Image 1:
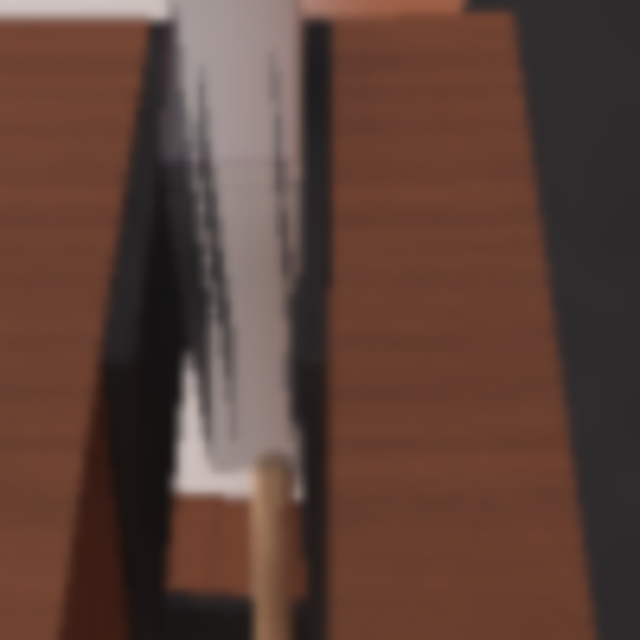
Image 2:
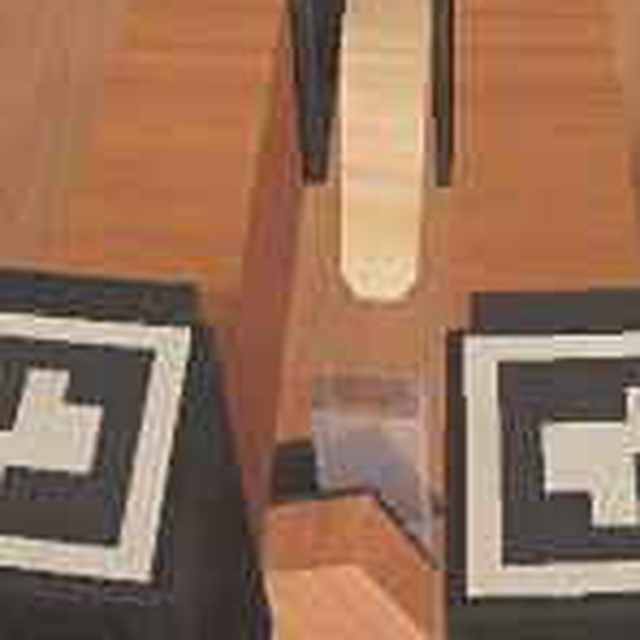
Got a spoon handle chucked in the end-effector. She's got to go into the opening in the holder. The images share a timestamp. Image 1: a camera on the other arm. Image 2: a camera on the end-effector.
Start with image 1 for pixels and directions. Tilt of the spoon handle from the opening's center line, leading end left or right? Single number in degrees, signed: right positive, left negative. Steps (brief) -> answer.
Leading end at (272, 480)
30 mm back along its center line: (273, 605)
If it were straight, that would be at (288, 623)
The difference has a component of 12.6 px left
At about 11.47 px/mm, that's 12.6 / 11.47 = 1.1 mm
Its tail end leans asin(1.1 / 30) = 2° that way, so its leading end points right
Answer: 2

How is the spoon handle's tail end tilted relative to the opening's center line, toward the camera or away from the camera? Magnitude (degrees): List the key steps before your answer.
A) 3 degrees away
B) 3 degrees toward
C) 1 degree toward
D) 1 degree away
Leading end at (272, 480)
30 mm back along its center line: (273, 605)
If it were straight, that would be at (288, 623)
The difference has a component of 18.5 px away from the camera
At about 10.28 px/mm, that's 18.5 / 10.28 = 1.8 mm
Its tail end leans asin(1.8 / 30) = 3° that way, so its leading end points toward the camera
Answer: A

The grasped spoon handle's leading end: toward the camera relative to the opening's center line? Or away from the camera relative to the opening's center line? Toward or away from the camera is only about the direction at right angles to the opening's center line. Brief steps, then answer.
Image 1: leading end at (272, 480), opening at (264, 391)
Image 2: leading end at (378, 293), opening at (367, 390)
Let g be the gap along the axis, d the offset away from image 1's camera, and s the offset to the right in image 1
s ≈ -0.1 mm
In image 1 it looks 6.9 mm out along the axis: 0.47 g - 0.88 d = 6.9
In image 2 it looks 1.9 mm across the axis (right is positive): 0.96 d + 0.28 s = 1.9
Solving: g = 18.4 mm, d = 2.0 mm
Answer: Away
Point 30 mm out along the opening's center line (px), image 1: (282, 561)
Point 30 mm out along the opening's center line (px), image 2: (356, 220)
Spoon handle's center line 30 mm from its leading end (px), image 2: (383, 103)
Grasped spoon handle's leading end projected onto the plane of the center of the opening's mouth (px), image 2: (384, 394)
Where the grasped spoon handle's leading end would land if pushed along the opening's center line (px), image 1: (261, 366)

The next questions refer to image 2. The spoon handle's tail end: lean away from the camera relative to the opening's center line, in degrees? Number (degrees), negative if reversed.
-3

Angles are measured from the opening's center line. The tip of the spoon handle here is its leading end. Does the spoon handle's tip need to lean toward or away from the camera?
It needs to lean toward the camera.
